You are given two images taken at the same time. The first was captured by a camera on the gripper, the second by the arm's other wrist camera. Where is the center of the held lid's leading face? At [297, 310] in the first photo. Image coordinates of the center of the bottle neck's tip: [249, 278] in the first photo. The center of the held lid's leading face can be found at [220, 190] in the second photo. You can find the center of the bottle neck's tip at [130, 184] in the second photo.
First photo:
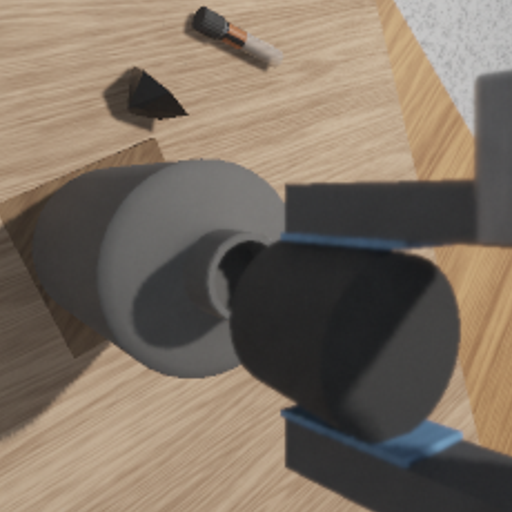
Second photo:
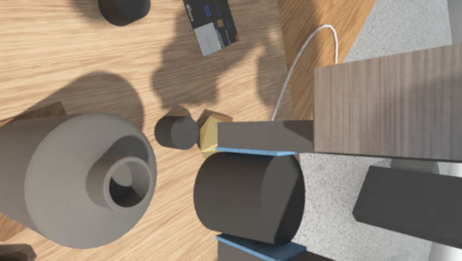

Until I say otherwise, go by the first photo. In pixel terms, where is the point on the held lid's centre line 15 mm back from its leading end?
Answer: [350, 330]

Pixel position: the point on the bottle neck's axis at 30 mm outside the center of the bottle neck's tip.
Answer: [323, 297]

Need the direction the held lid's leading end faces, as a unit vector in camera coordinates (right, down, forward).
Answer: [-0.58, -0.06, 0.81]

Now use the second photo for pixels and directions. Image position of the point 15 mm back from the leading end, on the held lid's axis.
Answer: [256, 194]

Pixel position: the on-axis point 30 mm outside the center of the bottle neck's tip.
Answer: [181, 193]

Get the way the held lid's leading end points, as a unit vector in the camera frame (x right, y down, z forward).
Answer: [-0.78, 0.05, 0.62]

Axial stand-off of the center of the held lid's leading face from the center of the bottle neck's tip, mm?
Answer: 37.7 mm

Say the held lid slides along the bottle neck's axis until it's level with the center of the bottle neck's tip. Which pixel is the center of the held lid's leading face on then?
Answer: [154, 180]

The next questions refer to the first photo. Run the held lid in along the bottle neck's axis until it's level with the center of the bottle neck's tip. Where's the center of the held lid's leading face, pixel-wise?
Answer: [206, 282]

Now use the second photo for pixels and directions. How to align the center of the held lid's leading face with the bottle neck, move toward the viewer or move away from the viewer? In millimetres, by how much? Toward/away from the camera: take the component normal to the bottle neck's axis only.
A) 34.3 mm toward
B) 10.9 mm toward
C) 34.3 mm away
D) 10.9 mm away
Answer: B

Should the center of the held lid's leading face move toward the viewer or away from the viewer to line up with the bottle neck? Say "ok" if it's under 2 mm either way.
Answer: toward

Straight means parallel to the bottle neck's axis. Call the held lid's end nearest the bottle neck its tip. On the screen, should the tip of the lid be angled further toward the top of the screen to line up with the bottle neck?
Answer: Yes

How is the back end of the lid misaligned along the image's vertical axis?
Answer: Tilted up

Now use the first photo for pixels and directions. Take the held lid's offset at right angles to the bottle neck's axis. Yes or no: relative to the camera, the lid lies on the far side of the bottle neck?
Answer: No

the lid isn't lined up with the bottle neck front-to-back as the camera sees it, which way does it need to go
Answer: back, away from the camera
